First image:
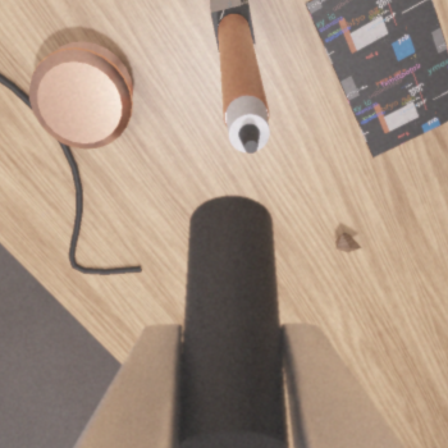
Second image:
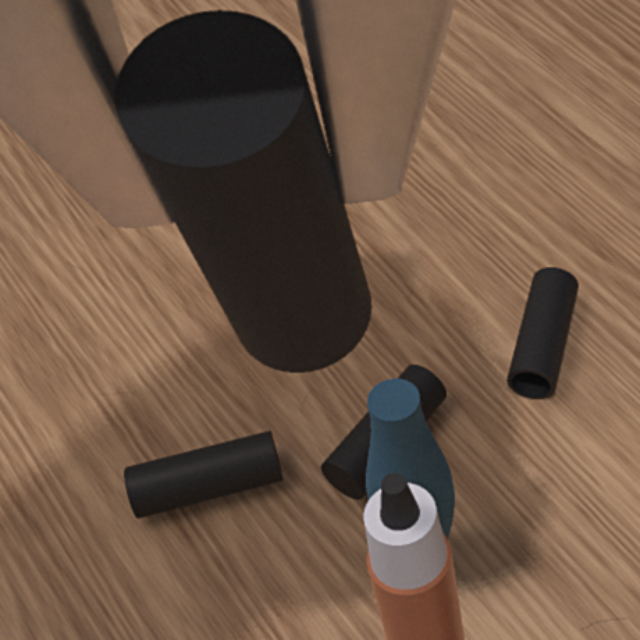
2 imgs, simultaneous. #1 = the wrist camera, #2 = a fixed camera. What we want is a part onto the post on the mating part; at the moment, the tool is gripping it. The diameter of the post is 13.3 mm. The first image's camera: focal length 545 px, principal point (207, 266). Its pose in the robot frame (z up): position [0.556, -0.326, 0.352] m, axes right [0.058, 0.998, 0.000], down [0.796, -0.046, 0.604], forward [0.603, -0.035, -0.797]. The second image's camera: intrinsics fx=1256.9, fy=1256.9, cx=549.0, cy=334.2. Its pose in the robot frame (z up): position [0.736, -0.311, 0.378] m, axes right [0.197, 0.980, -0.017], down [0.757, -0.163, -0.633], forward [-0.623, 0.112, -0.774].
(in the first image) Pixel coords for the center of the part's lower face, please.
(231, 224)
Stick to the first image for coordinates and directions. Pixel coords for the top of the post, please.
(251, 147)
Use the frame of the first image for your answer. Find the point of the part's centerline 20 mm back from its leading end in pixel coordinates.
(231, 298)
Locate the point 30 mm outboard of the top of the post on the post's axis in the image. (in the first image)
(259, 201)
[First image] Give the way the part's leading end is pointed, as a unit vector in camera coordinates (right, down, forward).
[0.02, -0.79, 0.62]
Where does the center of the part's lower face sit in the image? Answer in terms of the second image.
(303, 310)
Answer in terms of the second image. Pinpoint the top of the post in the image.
(393, 483)
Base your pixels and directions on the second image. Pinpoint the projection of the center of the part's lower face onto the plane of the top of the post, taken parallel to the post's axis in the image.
(347, 481)
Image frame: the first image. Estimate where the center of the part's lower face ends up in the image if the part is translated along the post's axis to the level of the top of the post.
(225, 142)
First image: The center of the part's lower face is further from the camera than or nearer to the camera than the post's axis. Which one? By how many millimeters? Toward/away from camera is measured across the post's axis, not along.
2.3 mm nearer
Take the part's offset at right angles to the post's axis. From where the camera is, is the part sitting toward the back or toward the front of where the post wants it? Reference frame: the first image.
front
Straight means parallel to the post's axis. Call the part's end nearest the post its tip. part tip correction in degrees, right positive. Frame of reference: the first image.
-3
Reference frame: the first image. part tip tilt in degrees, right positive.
3
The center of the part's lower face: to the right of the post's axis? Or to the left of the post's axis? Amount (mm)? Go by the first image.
7.0 mm left
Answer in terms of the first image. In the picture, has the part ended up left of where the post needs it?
Yes
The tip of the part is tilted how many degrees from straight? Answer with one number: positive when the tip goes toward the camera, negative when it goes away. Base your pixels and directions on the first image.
+15°
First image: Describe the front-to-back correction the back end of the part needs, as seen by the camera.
Leaning toward the camera
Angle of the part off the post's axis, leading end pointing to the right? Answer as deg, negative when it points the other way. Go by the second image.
3
